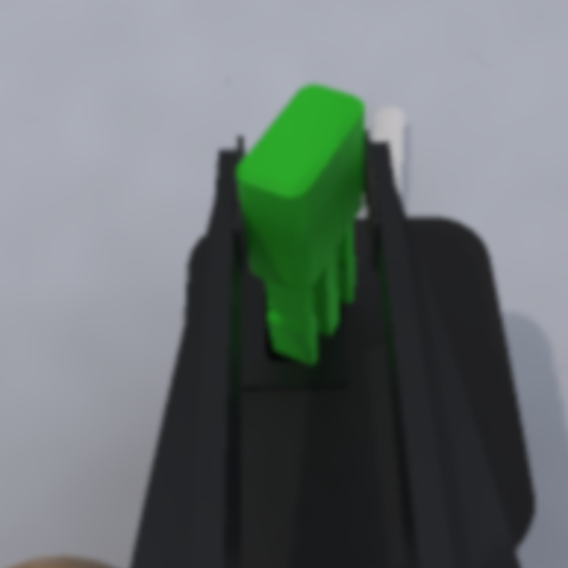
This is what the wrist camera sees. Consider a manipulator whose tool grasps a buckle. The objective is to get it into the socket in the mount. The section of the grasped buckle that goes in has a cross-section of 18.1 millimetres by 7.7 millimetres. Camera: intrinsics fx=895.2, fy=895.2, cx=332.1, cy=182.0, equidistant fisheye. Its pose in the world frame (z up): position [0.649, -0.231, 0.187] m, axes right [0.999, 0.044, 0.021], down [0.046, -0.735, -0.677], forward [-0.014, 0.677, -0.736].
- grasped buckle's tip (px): (314, 322)
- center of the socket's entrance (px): (290, 314)
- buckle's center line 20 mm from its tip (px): (309, 251)
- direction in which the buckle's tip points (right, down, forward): [0.02, 0.69, 0.72]
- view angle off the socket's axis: 34.1 degrees

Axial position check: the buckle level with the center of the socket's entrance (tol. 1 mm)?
yes
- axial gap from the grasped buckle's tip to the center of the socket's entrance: 0.3 mm
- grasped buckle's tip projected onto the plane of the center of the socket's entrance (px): (314, 323)
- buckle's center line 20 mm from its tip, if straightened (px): (315, 253)

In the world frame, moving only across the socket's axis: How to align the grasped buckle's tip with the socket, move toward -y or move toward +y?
+y

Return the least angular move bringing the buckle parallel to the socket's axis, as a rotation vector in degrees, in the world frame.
[1, 3, 0]

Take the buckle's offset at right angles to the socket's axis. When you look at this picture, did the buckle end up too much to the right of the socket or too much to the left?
right

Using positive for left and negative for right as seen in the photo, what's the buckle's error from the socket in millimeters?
-4.2 mm

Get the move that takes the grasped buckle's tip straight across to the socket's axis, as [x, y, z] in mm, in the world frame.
[-4.3, 1.6, 0.0]

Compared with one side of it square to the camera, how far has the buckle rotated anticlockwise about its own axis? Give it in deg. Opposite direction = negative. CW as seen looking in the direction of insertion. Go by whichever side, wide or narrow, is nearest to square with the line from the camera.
-30.2

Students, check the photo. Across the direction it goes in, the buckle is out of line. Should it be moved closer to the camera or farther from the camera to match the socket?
Farther

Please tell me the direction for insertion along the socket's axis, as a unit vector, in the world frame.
[0.00, 0.00, -1.00]

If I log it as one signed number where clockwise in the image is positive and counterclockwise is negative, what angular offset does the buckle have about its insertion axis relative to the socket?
29.2°

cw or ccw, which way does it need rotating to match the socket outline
ccw

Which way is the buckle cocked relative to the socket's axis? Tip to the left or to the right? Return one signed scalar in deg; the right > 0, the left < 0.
2.4

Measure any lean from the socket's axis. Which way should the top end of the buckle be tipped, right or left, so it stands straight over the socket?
It should be tipped right.

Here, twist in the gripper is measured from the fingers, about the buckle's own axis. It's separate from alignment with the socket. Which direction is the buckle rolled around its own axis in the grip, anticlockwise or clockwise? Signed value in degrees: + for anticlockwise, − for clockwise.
-29.2

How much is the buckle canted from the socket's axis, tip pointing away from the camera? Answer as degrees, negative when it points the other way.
-1.3
